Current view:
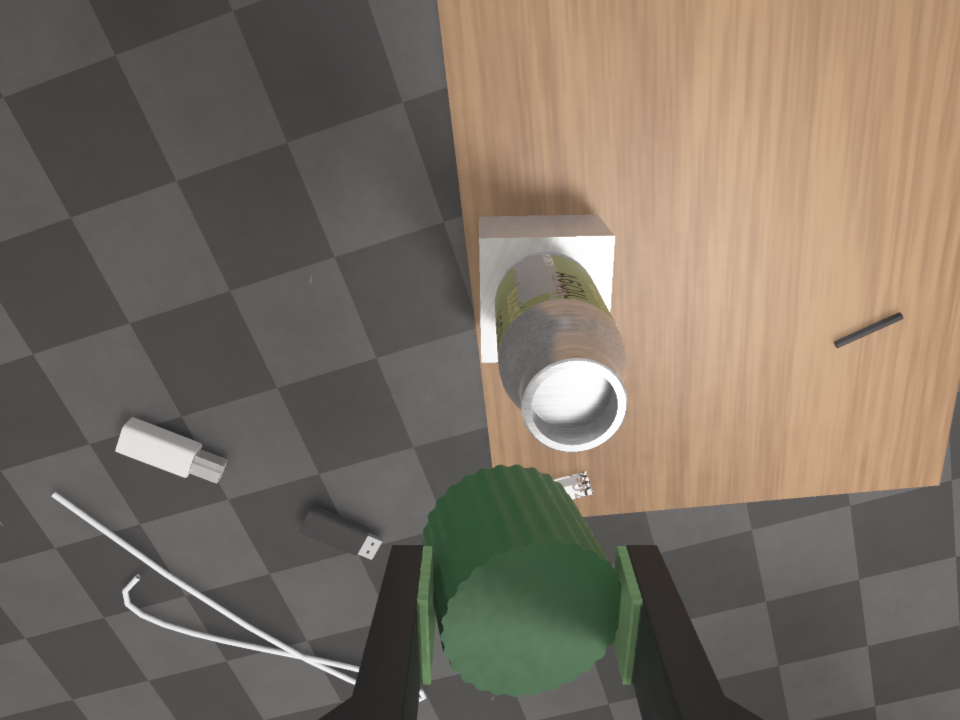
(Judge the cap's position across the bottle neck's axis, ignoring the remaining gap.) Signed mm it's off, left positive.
23.8 mm
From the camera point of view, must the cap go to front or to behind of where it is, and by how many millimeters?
To front, 9.1 mm
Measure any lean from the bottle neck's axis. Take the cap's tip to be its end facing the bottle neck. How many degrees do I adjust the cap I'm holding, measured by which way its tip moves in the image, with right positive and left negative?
11.7°
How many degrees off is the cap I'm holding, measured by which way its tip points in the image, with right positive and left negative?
-11.7°
